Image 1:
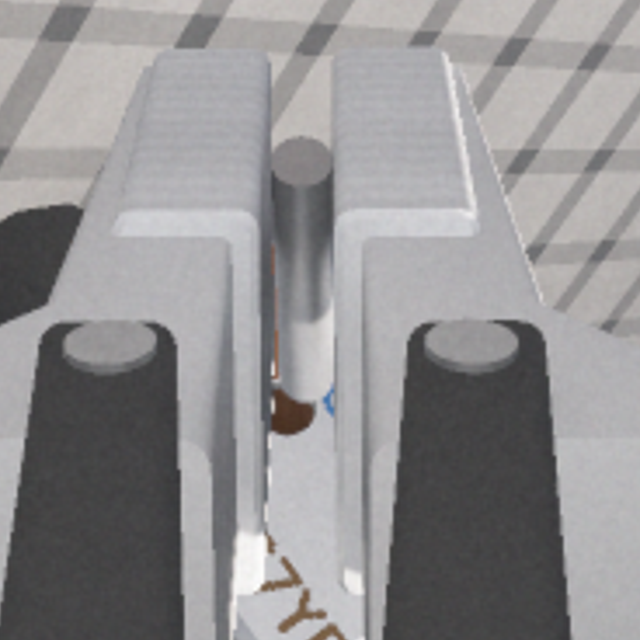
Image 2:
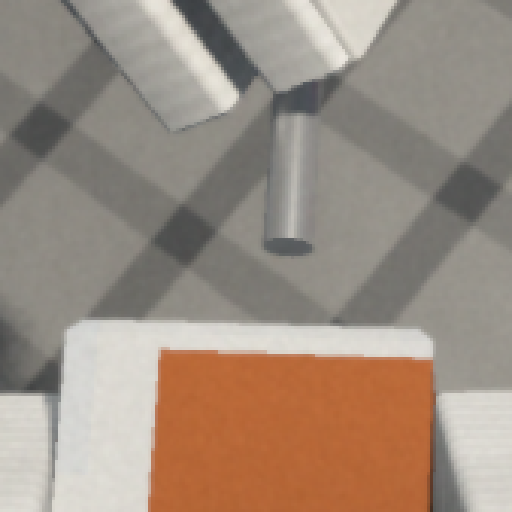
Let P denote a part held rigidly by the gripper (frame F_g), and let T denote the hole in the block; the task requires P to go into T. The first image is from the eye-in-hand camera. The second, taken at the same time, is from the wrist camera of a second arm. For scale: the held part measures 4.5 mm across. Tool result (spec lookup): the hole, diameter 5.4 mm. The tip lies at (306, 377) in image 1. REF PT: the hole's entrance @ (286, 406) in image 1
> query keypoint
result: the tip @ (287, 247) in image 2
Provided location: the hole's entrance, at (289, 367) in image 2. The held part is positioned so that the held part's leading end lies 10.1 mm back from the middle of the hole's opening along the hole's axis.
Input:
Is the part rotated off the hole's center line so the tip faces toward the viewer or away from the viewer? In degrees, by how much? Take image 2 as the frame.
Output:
Toward, 8 deg
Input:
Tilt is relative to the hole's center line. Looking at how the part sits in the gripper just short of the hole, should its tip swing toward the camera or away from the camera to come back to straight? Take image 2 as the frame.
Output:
Its tip should swing 8° away from the camera.
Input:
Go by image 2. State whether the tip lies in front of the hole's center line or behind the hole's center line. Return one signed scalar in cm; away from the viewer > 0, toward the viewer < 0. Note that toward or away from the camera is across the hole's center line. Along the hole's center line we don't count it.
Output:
-0.21
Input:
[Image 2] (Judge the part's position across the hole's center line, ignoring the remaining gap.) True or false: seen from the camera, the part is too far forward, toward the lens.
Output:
True
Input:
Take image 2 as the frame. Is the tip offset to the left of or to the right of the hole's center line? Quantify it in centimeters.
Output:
Left, 0.06 cm
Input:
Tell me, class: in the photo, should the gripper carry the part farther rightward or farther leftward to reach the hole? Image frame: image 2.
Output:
It should carry it farther rightward.
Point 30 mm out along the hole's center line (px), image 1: (314, 239)
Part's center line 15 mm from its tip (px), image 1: (304, 274)
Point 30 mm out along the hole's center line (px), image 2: (305, 37)
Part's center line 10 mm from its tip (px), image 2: (294, 141)
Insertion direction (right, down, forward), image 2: [-0.05, 0.97, -0.23]
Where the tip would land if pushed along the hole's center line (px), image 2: (282, 362)
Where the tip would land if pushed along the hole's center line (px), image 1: (297, 427)
